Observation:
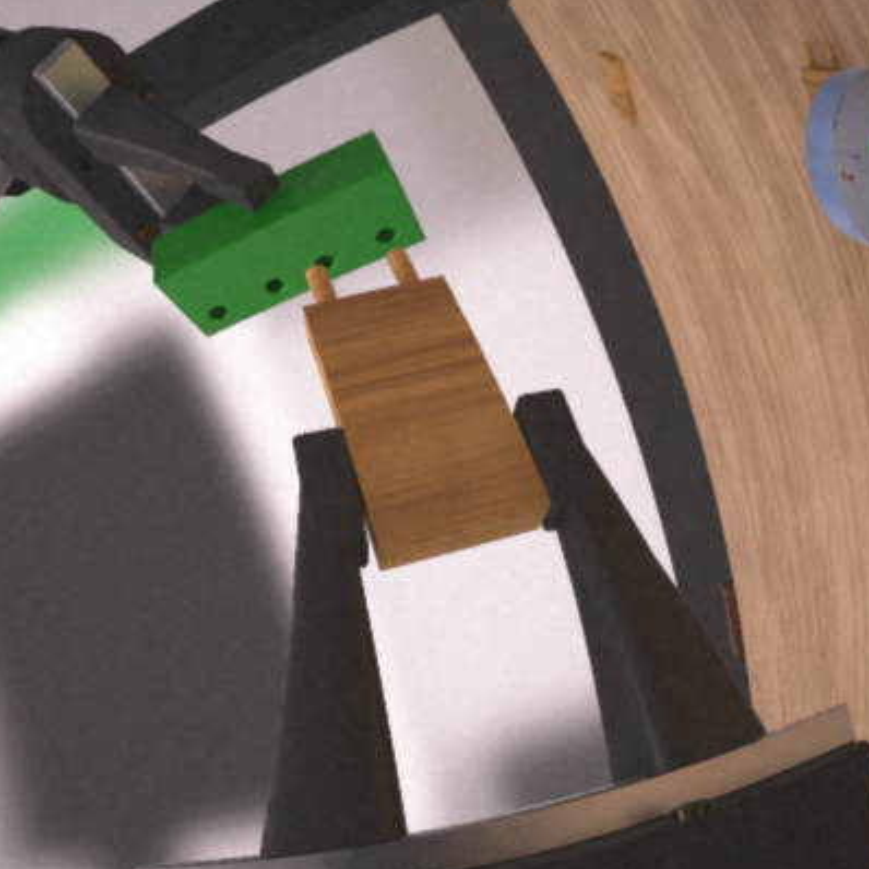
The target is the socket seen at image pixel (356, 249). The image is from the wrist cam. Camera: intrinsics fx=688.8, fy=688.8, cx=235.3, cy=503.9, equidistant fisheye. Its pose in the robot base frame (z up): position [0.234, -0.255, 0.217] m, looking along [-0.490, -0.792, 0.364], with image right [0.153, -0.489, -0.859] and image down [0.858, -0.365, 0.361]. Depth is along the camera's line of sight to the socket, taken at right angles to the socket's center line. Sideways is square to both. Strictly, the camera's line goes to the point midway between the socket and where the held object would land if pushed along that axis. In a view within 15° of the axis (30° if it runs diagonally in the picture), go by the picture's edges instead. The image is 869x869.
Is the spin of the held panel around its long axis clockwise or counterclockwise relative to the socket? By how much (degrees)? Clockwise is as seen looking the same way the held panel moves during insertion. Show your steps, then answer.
Across its leading end, its midline runs from [305, 273] to [404, 251]
Matched to the socket, that would run from [310, 285] to [402, 239]
So it's rolled about 20° clockwise
So: Clockwise, 20 degrees
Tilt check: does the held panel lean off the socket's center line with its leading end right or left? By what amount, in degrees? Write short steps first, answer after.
Leading end at [355, 262]
50 mm back along its center line: [445, 483]
If it were straight, that would be at [423, 487]
The difference has a component of 22.5 px right
At about 6.52 px/mm, that's 22.5 / 6.52 = 3.5 mm
Its rear end leans asin(3.5 / 50) = 4° that way, so its leading end points left
So: Left, 4 degrees
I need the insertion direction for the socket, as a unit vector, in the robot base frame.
[-1.00, 0.00, -0.05]
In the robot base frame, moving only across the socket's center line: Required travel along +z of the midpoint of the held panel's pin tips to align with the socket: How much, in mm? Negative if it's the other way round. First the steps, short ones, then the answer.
Move right ≈ 0.9 mm, along [0.05, -0.15, -0.99]
Move to the far side ≈ 19.7 mm, along [-0.01, -0.99, 0.15]
z: 0.9 × -0.99 + 19.7 × 0.15 = 2.1 mm
So: 2.1
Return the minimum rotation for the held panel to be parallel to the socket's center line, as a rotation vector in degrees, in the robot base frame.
[0, -4, 2]
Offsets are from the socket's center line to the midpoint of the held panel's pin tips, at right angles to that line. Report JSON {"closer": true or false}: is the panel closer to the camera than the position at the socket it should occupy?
{"closer": true}
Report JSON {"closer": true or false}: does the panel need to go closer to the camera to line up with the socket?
{"closer": false}
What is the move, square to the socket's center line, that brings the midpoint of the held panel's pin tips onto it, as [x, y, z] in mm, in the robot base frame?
[-0.1, -19.6, 2.0]
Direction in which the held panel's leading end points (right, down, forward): [-0.18, -0.86, 0.47]
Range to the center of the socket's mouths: 16.6 cm
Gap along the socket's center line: 24.2 mm
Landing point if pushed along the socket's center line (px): [330, 189]
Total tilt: 4 degrees
